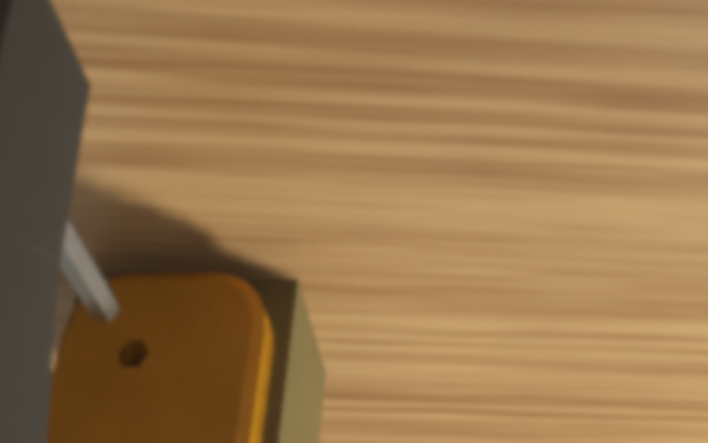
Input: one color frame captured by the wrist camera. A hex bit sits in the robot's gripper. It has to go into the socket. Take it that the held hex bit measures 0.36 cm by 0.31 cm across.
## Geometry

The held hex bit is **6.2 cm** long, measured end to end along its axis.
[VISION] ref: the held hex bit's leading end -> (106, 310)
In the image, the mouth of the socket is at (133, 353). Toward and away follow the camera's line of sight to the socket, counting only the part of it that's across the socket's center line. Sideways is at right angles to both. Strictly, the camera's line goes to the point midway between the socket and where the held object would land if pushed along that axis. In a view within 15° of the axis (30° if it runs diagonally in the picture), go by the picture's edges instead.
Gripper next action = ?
It's lined up and straight, so push it straight in.
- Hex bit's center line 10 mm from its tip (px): (84, 274)
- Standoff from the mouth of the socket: 14 mm
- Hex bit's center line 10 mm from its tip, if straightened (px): (84, 274)
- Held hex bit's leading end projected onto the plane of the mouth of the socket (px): (133, 354)
